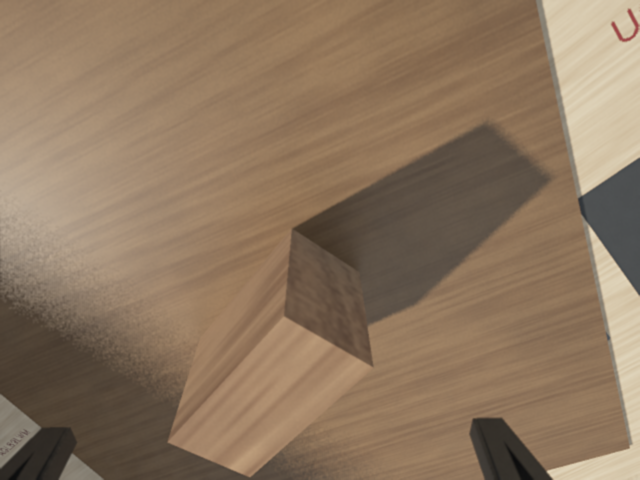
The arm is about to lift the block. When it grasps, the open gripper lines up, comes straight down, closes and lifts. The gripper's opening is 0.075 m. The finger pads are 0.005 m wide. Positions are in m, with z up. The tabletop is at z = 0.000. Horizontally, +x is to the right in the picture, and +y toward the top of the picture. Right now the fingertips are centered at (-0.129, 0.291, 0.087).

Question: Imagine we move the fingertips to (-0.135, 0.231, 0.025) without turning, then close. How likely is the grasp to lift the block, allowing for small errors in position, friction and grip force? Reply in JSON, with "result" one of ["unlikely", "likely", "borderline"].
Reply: {"result": "unlikely"}
